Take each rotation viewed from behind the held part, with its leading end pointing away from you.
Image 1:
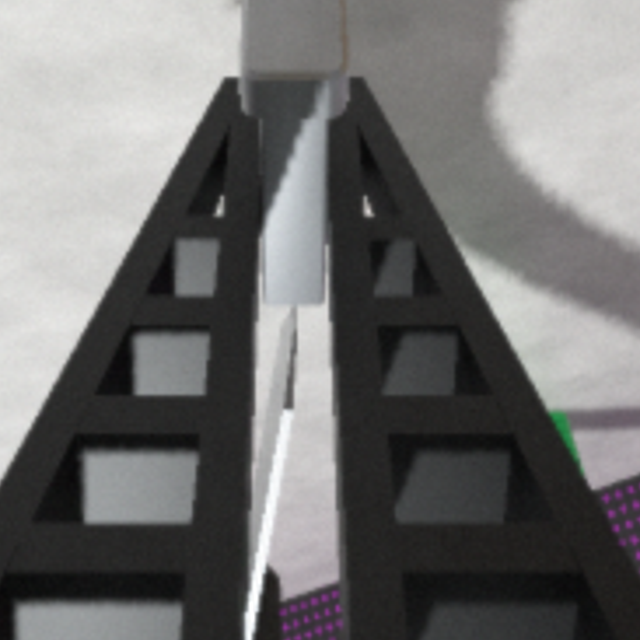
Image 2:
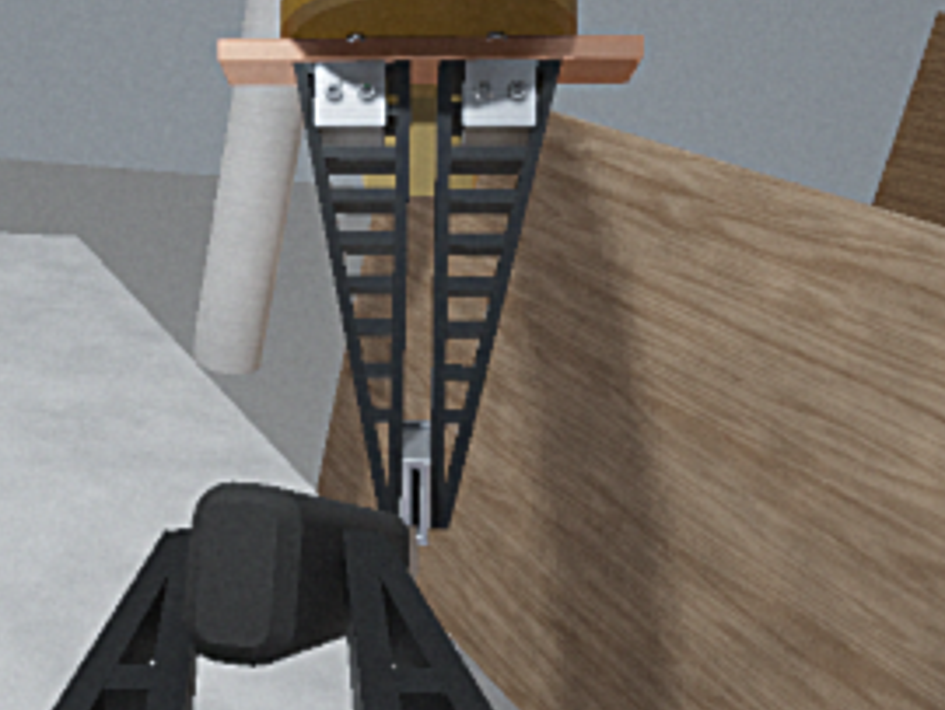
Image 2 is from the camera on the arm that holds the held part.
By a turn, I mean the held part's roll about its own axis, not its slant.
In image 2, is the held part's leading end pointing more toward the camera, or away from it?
Away
